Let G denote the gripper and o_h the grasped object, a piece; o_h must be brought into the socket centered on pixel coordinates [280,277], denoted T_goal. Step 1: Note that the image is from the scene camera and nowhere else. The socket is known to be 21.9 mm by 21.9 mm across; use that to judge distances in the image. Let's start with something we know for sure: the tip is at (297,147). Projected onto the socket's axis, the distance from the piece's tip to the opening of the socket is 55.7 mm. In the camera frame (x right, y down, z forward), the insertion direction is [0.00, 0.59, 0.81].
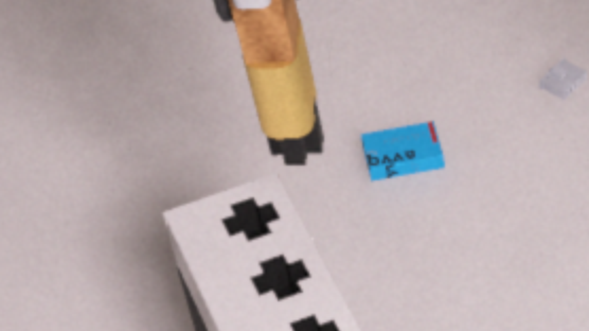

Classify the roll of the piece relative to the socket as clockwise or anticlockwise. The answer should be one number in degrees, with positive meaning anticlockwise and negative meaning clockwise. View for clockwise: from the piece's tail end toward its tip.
-25
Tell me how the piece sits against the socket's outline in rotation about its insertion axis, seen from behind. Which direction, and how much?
Clockwise, 25 degrees
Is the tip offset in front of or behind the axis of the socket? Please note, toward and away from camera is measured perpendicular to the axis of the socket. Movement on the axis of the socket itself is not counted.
behind
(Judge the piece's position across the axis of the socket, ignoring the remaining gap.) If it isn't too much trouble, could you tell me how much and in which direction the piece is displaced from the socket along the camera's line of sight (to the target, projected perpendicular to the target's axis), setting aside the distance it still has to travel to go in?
13.0 mm away from the camera
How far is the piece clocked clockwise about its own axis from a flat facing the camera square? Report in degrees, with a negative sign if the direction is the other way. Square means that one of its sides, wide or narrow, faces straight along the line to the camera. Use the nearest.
14
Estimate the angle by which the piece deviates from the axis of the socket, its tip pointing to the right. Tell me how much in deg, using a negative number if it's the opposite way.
2
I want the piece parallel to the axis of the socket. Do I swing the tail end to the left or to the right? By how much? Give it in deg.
2° right
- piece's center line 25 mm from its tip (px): (286,99)
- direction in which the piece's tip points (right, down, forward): [0.04, 0.57, 0.82]
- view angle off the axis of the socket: 41°
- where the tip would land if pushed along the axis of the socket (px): (315,245)
